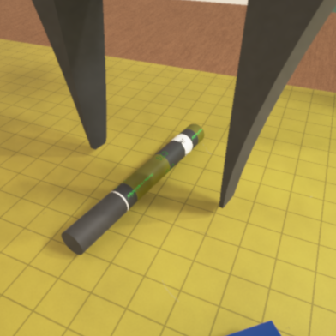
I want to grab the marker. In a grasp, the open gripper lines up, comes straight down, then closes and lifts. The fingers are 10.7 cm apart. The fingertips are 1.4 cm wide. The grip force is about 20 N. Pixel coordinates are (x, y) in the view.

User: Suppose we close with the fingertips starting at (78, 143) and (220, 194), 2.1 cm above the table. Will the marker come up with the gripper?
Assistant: No.
